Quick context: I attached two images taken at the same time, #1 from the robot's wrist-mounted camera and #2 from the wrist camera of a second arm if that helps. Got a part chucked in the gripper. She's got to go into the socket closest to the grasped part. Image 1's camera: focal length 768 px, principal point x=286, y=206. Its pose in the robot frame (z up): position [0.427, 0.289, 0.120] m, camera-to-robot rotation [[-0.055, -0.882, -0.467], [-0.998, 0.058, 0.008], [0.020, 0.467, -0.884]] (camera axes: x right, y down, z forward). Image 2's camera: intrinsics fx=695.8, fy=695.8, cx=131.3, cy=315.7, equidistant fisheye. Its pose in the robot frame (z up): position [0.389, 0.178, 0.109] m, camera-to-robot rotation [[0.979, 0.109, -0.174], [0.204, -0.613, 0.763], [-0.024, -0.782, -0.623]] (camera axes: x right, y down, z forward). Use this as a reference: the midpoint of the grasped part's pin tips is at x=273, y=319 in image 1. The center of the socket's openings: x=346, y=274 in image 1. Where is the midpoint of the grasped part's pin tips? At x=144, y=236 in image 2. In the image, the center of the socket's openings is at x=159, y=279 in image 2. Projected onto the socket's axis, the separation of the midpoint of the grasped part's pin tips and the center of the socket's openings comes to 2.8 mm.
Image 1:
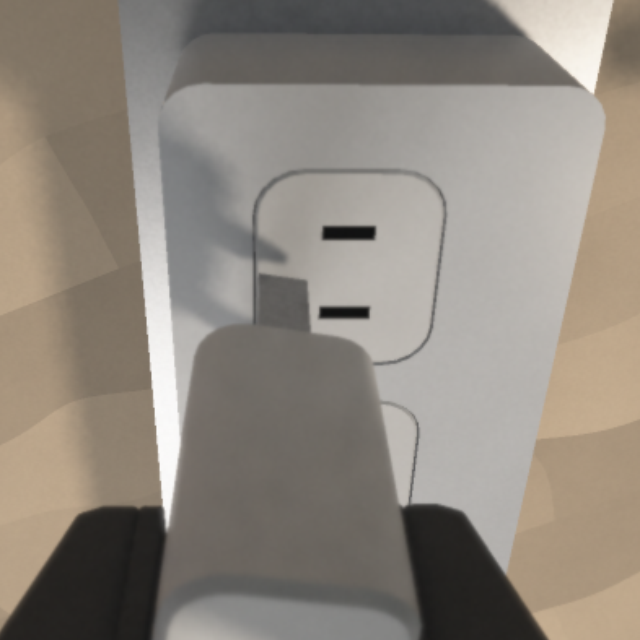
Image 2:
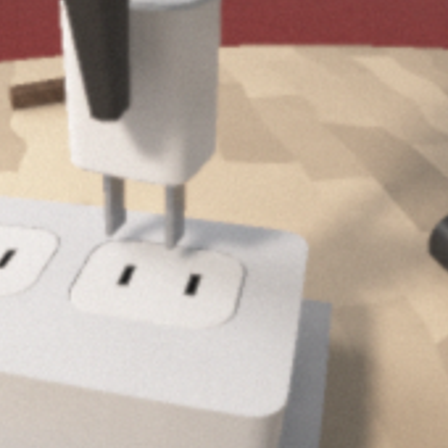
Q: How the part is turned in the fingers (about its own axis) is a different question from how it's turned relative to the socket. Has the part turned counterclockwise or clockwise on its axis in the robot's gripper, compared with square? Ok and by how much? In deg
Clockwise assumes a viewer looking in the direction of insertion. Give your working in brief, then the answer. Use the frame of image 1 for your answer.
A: Across its tip, its midline runs from x=250, y=315 to x=297, y=322
Square in the fingers, that would run from x=250, y=319 to x=297, y=319
So it's rolled about 10° clockwise
So: clockwise, 10°
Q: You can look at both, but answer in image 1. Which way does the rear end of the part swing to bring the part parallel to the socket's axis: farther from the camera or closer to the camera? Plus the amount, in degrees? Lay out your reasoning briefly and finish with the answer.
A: Tip at x=273, y=319
30 mm back along its center line: x=274, y=499
If it were straight, that would be at x=275, y=499
The difference has a component of 0.7 px closer to the camera
At about 7.13 px/mm, that's 0.7 / 7.13 = 0.1 mm
Its rear end leans asin(0.1 / 30) = 0° that way
So: 0°
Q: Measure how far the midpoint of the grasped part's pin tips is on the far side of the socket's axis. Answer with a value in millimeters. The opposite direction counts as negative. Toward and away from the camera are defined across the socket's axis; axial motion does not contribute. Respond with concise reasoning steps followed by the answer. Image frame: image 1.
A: Image 1: tip at x=273, y=319, socket at x=346, y=274
Image 2: tip at x=144, y=236, socket at x=159, y=279
Let g be the gap along the axis, d the offset away from image 1's camera, and s the offset to the right in image 1
s ≈ -10.2 mm
In image 1 it looks 4.4 mm out along the axis: 0.55 g + 0.83 d + 0.07 s = 4.4
In image 2 it looks 8.5 mm out along the axis: 0.81 g + 0.08 d - 0.58 s = 8.5
Solving: g = 2.8 mm, d = 4.3 mm
So: 4.3
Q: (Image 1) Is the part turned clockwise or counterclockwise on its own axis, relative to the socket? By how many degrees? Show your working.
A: Across its tip, its midline runs from x=250, y=315 to x=297, y=322
Matched to the socket, that would run from x=250, y=319 to x=297, y=319
So it's rolled about 10° clockwise
So: clockwise, 10°
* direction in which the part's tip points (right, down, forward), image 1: [-0.02, -0.46, 0.89]
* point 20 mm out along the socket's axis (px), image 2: x=159, y=184
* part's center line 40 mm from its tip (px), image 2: x=142, y=38
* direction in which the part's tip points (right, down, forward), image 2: [0.02, 0.78, 0.62]
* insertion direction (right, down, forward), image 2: [0.02, 0.78, 0.62]
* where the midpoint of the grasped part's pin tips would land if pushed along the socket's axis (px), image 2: x=145, y=248
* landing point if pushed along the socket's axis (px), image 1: x=273, y=306
